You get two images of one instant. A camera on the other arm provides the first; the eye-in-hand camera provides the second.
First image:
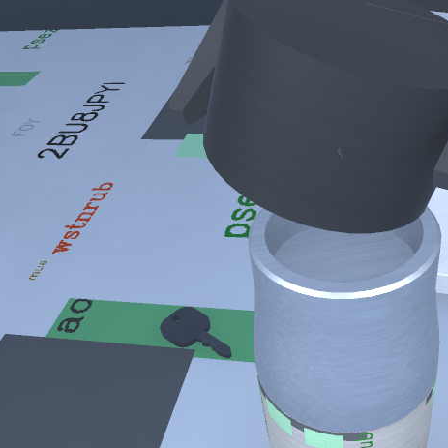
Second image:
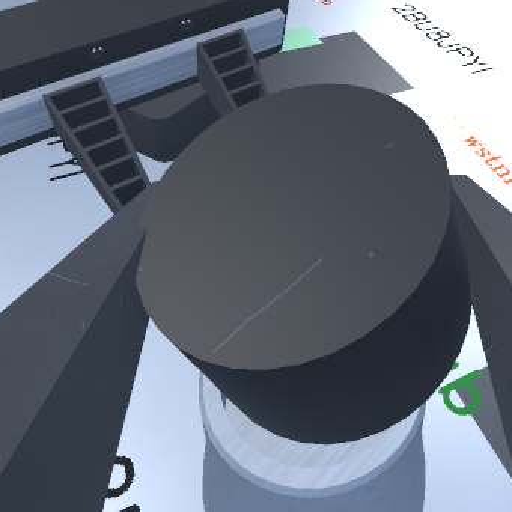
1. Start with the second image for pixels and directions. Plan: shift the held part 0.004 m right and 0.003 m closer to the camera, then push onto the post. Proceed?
Not yet. That move goes the wrong way. Swing the held part's tail end 16 deg right and 10 deg farther from the camera, pivoting on its bottom. Move the held part 0.004 m left and 0.003 m closer to the camera. Then slide it straight on.

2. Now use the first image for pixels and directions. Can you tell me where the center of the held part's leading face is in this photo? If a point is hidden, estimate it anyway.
[318, 159]

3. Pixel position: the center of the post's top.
[342, 228]

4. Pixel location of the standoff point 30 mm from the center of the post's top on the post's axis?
[340, 115]

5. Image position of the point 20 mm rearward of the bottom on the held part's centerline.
[346, 74]

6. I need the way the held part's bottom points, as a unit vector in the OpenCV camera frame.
[-0.23, 0.73, 0.64]

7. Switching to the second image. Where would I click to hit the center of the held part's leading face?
[336, 290]

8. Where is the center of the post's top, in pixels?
[314, 365]

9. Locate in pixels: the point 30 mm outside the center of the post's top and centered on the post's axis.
[313, 265]

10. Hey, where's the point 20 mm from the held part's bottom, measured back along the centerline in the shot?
[307, 234]

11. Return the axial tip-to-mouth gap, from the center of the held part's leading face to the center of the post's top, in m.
0.020

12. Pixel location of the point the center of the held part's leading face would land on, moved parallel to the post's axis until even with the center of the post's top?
[335, 353]

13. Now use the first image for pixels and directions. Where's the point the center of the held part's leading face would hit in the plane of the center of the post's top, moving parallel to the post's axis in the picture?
[321, 229]
